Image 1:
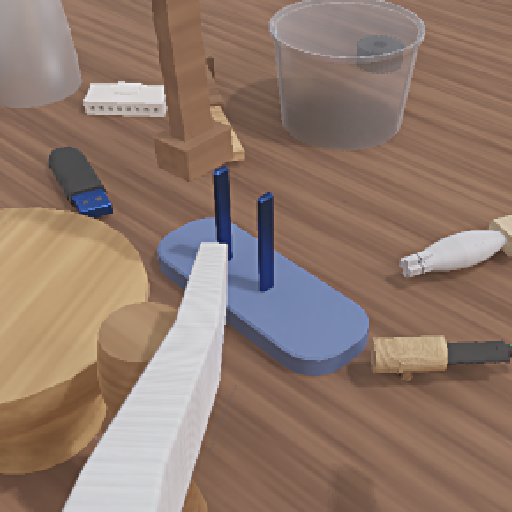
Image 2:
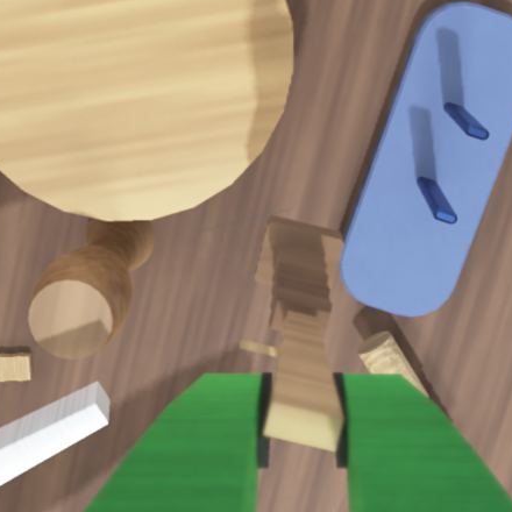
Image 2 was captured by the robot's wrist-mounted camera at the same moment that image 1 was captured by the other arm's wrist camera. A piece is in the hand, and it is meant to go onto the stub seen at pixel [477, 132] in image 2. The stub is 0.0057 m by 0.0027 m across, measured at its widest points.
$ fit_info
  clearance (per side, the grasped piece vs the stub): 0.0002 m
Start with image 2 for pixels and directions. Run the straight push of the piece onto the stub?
Not yet. Swing the piece's rear end 3° toward the bottom of the picture, pivoting on its leading end. Twist it 4° clockwise, as seen from its rear end. Shift the piece 39.9 mm to the right and 19.1 mm toward the top of the picture. Then guide it straight on.
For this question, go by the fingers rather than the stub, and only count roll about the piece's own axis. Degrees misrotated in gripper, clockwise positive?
+14°
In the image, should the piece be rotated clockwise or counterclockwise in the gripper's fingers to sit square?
counterclockwise
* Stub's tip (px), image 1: (220, 168)
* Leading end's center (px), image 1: (196, 163)
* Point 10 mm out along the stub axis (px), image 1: (218, 140)
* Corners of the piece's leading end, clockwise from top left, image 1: (156, 167), (201, 144), (235, 158), (190, 183)
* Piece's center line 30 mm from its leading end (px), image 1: (180, 41)
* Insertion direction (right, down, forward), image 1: [0.00, 0.74, 0.67]
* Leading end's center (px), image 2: (298, 251)
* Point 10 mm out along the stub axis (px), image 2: (485, 140)
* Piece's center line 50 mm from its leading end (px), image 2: (300, 322)
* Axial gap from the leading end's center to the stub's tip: 28.7 mm
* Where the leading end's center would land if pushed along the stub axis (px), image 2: (298, 216)
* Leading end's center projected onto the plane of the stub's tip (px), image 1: (203, 256)
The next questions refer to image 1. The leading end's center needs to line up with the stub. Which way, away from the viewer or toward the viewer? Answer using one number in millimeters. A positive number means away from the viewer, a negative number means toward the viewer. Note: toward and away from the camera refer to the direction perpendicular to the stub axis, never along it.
43.7
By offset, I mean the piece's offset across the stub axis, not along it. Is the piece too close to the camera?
Yes.
